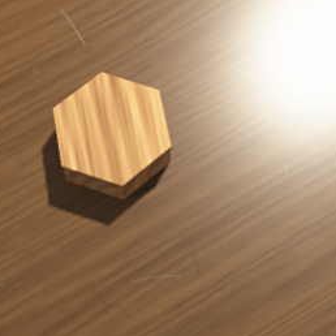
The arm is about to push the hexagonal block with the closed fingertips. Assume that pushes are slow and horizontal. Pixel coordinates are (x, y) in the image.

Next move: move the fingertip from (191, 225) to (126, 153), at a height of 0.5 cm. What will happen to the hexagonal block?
It slides along with almost no turn.
